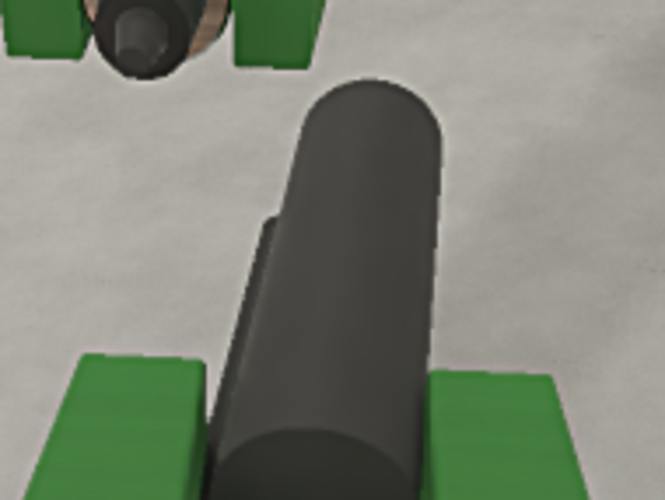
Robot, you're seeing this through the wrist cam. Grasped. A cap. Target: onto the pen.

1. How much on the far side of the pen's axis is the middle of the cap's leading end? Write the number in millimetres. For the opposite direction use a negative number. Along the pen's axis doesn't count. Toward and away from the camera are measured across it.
1.1
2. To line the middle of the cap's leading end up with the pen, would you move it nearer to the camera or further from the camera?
nearer
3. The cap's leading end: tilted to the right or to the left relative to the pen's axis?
right
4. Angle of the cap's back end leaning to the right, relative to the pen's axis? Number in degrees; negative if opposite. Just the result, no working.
-4.5
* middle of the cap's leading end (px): (370, 145)
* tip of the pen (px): (132, 63)
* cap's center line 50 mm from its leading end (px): (318, 475)
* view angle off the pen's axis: 25.7°
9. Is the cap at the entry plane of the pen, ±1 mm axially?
no
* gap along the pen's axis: 6.9 mm
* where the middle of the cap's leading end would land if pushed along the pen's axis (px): (370, 114)
